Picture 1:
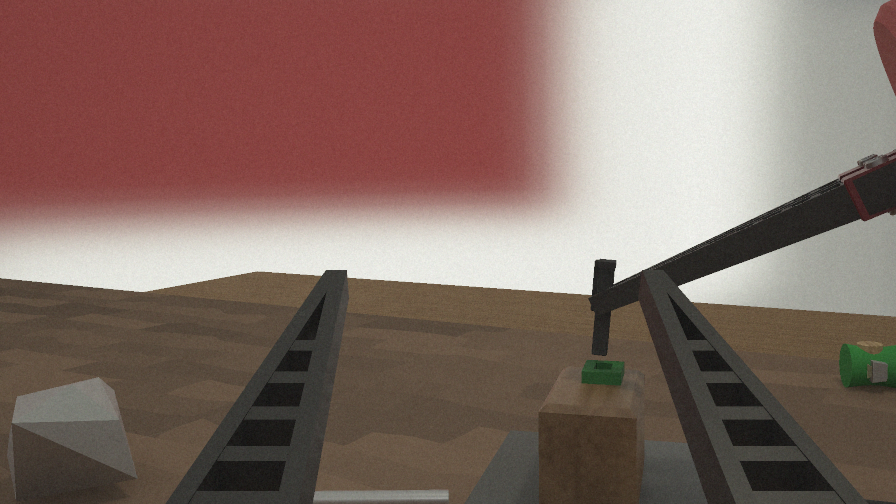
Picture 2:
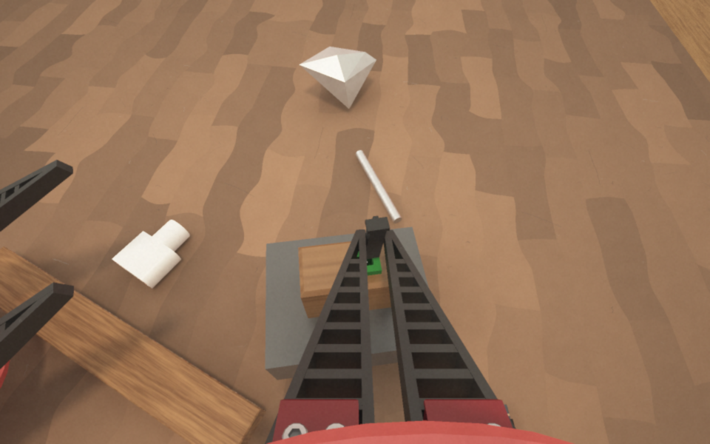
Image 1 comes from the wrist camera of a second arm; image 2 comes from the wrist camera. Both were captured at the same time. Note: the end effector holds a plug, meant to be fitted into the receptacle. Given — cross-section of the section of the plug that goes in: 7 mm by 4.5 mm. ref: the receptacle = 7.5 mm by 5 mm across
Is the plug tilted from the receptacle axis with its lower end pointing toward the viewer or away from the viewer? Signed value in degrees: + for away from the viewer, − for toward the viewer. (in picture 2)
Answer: 4.1
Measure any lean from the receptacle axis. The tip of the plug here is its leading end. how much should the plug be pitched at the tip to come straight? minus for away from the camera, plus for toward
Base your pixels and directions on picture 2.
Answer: +4.1°
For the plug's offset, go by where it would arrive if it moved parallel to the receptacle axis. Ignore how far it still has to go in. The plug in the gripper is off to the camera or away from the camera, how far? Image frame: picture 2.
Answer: Away from the camera, 2.0 mm.
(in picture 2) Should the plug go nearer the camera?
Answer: Yes
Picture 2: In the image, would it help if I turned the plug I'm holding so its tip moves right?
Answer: Yes
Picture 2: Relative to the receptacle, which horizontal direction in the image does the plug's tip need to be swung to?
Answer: Right
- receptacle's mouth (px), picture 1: (603, 366)
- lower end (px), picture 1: (599, 353)
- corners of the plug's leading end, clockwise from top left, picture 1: (592, 350), (607, 351), (606, 356), (591, 354)
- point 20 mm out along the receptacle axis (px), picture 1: (603, 299)
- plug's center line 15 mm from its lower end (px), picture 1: (603, 303)
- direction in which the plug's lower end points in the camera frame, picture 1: [-0.07, 0.99, 0.10]
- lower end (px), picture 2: (370, 254)
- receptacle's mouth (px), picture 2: (364, 260)
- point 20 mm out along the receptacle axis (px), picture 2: (365, 238)
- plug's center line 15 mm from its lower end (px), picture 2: (374, 239)
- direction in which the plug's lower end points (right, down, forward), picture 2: [-0.05, 0.49, 0.87]
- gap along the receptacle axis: 3.2 mm
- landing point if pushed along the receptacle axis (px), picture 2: (370, 257)
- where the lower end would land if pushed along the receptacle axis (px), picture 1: (599, 363)
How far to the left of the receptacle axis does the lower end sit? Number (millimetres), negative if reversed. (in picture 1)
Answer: 1.1
